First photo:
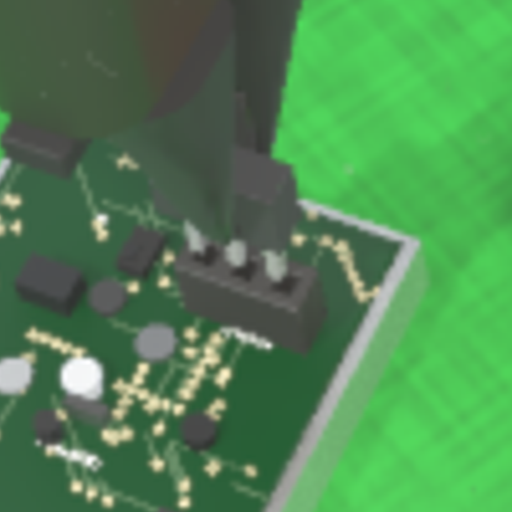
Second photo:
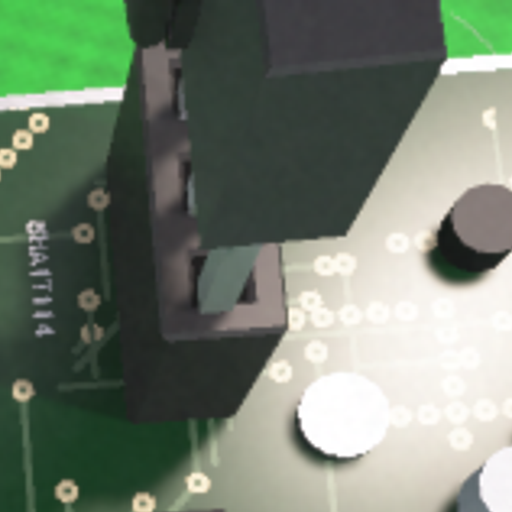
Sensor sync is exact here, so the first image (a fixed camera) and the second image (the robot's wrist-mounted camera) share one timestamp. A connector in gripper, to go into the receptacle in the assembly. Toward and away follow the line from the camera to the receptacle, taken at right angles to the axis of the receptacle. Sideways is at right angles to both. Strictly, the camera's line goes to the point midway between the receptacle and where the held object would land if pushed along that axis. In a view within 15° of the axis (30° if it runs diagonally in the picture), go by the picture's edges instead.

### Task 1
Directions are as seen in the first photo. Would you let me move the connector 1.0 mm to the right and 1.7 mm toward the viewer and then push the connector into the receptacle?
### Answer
Yes. It's already straight, so go ahead.

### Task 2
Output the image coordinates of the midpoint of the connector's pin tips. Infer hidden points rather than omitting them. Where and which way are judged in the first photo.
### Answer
[238, 259]

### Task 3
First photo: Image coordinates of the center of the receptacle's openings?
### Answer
[245, 266]

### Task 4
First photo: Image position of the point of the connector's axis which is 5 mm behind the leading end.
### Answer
[234, 243]

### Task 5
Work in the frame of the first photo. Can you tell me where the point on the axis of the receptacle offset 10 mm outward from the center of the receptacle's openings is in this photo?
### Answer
[238, 235]

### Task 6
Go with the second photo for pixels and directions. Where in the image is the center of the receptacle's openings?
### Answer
[211, 178]

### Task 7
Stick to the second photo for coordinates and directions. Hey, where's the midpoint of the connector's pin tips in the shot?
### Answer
[204, 199]

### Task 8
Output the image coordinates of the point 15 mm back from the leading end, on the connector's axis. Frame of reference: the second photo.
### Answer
[256, 53]

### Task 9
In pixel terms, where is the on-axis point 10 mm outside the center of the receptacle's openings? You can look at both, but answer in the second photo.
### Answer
[248, 84]

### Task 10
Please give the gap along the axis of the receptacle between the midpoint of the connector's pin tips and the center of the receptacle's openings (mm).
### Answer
0.2 mm

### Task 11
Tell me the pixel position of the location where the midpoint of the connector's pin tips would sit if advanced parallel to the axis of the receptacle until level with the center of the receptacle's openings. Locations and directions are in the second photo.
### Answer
[203, 201]

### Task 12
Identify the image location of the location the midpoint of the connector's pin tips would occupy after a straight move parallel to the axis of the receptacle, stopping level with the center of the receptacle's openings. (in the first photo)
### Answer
[238, 260]

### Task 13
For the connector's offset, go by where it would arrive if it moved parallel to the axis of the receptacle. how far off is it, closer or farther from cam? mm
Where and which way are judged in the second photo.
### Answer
closer, 2.0 mm

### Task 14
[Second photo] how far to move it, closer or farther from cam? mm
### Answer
farther, 2.0 mm
